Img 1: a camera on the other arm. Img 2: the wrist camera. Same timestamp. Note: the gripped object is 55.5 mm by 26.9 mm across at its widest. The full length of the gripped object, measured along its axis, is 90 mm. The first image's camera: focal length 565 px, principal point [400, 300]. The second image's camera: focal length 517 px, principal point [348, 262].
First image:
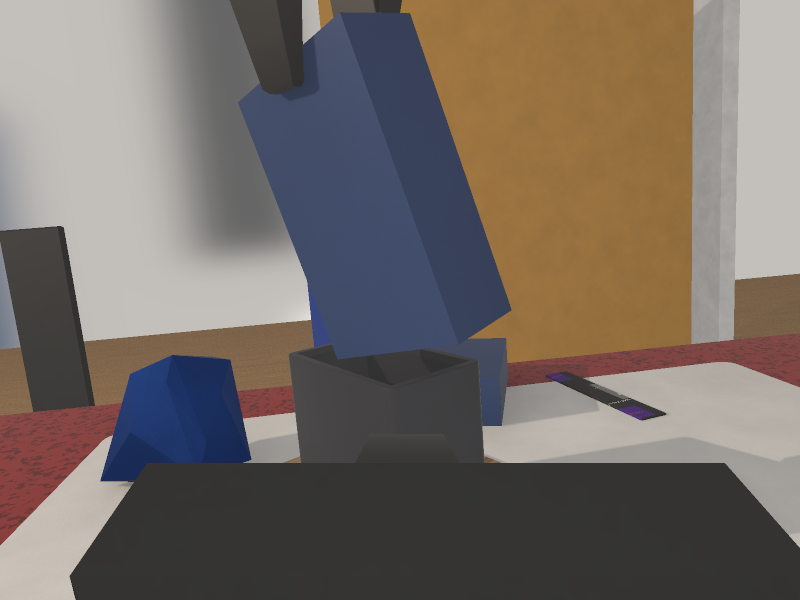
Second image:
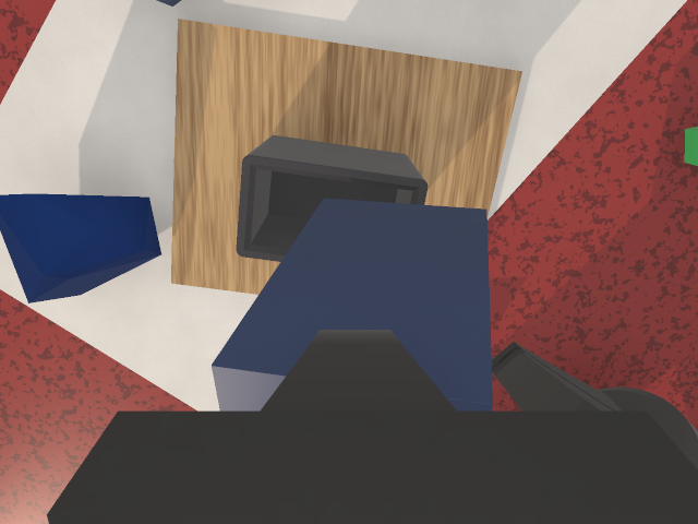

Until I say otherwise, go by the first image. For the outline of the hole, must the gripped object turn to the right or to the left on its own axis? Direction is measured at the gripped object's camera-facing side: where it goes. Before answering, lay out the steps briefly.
Across its leading end, its midline runs from [391, 353] to [444, 321]
Matched to the hole, that would run from [387, 353] to [448, 320]
So it's rolled about 8° to the right
Answer: Left
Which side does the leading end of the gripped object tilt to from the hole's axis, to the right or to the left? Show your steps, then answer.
Leading end at [419, 336]
50 mm back along its center line: [364, 187]
If it were straight, that would be at [407, 177]
The difference has a component of 43.5 px to the left
At about 3.26 px/mm, that's 43.5 / 3.26 = 13.3 mm
Its tail end leans asin(13.3 / 50) = 15° that way, so its leading end points to the right
Answer: Right
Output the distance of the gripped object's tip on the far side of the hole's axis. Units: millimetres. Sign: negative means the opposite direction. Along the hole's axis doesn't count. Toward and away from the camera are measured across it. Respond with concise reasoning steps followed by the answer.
The first image: leading end at [419, 336], hole at [376, 356]
The second image: leading end at [401, 238], hole at [329, 219]
Let g be the gap along the axis, d the offset away from the first image's camera, and s the offset to the right in the first image
s ≈ 14.9 mm
In the first image it looks 5.1 mm out along the axis: 0.97 g + 0.26 d - 0.01 s = 5.1
In the second image it looks 25.9 mm across the axis (right is positive): -0.81 d + 0.59 s = 25.9
Solving: g = 11.1 mm, d = -21.1 mm
Answer: -21.1
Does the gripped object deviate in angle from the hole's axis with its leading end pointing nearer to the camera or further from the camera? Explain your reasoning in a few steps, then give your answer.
If it were straight, the gripped object would be seen about 77° from end-on
It's seen about 79° from end-on
Its tail end leans 79 - 77 = 2° further from the camera, so its leading end points nearer to the camera
Answer: Nearer
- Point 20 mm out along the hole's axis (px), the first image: [371, 302]
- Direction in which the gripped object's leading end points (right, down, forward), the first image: [0.34, 0.93, 0.12]
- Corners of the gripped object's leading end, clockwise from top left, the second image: [323, 198], [486, 209], [478, 278], [326, 264]
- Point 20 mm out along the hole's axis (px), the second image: [327, 235]
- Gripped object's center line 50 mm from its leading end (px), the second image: [378, 321]
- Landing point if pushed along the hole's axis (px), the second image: [398, 229]
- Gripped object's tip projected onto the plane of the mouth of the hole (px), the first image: [421, 370]
